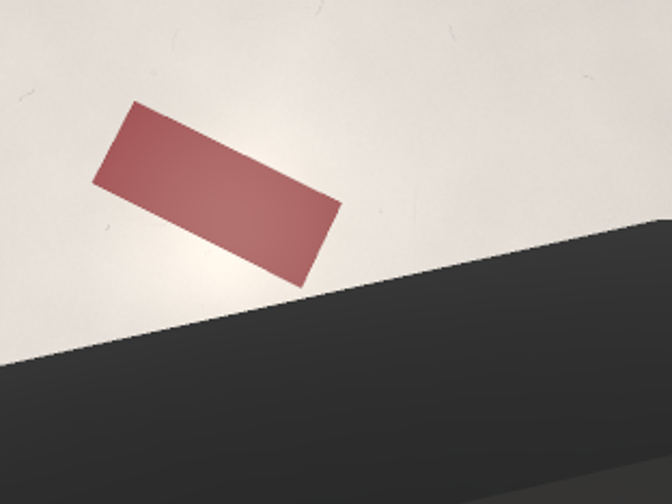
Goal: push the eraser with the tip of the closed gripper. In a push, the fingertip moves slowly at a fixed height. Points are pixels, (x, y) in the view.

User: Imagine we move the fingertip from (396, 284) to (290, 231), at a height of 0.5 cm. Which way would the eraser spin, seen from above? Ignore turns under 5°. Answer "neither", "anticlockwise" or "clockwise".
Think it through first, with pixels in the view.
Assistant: In the view, it goes mostly left.
The center of mass is at (217, 194).
The push's line passes through the center of mass.
Pushing left, through the center of mass, slides it with almost no turn.
Answer: neither
